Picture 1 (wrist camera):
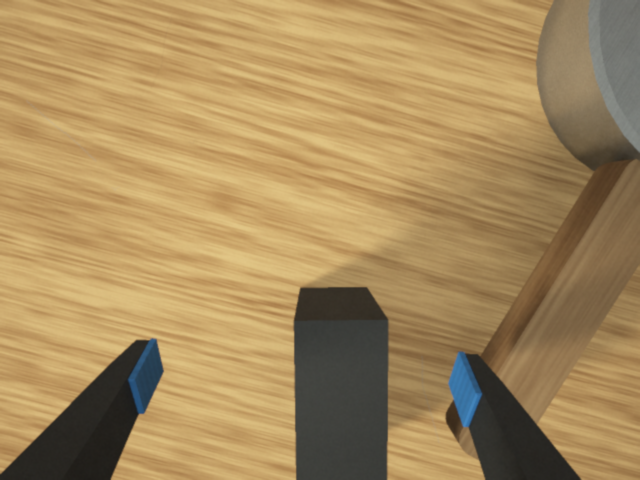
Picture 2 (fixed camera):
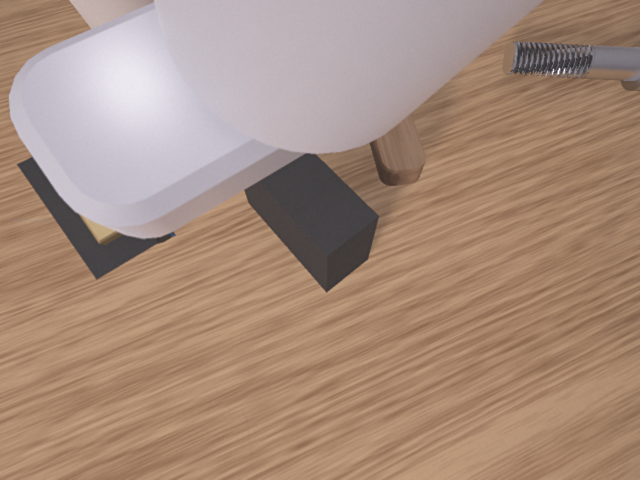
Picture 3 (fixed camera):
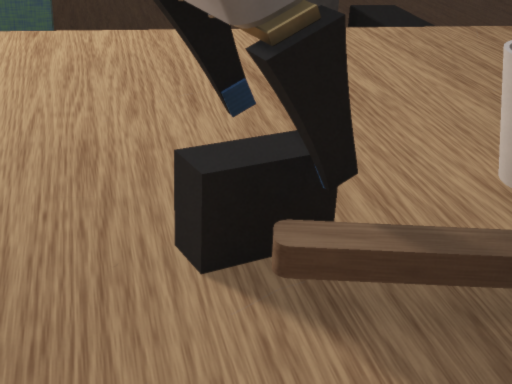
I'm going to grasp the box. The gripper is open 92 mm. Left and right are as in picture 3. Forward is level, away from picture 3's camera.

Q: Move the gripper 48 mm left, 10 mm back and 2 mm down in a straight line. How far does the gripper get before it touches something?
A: All the way
